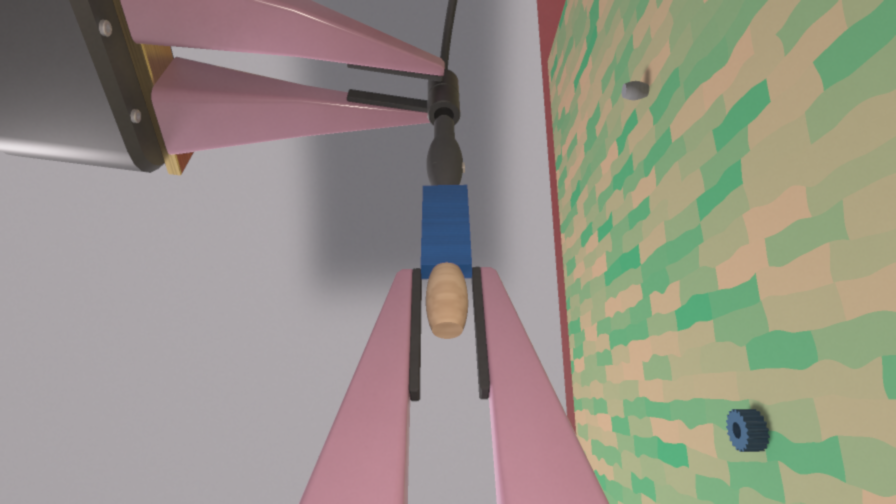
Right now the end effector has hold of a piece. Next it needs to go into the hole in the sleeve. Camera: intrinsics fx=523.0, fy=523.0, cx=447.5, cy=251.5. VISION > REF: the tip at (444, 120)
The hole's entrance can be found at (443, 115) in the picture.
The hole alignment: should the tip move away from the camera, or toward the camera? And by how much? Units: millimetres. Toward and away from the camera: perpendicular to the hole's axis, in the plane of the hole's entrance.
Away, 2.9 mm
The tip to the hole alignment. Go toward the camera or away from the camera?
Away
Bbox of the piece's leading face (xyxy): [437, 114, 450, 125]
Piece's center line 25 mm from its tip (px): (444, 164)
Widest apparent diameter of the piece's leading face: 13 px
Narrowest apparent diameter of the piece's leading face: 11 px
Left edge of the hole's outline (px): (433, 115)
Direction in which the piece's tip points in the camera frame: [-0.01, -0.75, 0.66]
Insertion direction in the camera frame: [-0.02, -0.75, 0.66]
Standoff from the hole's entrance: 7.3 mm
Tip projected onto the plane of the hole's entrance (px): (443, 109)
